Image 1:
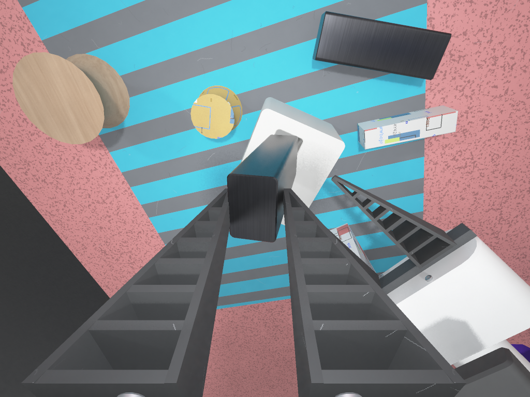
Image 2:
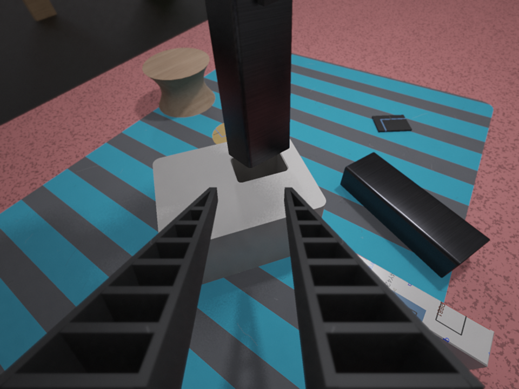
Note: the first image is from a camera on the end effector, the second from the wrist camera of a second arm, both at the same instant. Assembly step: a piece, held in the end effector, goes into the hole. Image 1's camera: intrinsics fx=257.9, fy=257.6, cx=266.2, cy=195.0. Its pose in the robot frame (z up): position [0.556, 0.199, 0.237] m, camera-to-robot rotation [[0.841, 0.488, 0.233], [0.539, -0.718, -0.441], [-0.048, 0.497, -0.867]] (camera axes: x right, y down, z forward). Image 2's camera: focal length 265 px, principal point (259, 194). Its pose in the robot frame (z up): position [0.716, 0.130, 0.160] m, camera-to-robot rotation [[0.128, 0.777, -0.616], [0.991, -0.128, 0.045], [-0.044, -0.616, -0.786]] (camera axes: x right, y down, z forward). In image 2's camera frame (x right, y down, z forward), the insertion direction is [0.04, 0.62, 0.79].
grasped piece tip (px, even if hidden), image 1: (282, 155)
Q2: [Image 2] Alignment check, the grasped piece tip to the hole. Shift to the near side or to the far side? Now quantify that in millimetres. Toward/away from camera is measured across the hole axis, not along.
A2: near side, 0.5 mm
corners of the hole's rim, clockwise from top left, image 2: (229, 158), (276, 146), (288, 169), (238, 182)
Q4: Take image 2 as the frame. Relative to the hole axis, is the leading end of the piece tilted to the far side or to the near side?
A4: near side
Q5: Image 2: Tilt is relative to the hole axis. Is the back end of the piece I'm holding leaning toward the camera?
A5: No.
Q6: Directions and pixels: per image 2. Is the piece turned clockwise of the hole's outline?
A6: No.
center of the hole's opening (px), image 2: (258, 163)
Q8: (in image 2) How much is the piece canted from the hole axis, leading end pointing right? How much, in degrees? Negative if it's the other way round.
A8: 0.3
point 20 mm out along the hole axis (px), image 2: (256, 138)
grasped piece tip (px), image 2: (259, 151)
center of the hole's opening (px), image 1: (282, 152)
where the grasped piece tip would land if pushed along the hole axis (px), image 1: (282, 151)
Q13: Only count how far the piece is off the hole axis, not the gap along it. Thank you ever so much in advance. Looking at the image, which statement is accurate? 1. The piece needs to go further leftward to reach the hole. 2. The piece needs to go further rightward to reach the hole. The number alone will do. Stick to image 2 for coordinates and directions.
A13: 1
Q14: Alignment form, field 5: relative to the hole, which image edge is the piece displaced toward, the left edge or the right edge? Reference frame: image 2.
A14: Right edge
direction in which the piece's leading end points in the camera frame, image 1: [0.20, -0.39, 0.90]
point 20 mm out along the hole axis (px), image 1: (282, 162)
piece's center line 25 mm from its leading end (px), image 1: (277, 165)
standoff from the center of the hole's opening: 10.0 mm
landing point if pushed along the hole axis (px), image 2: (260, 163)
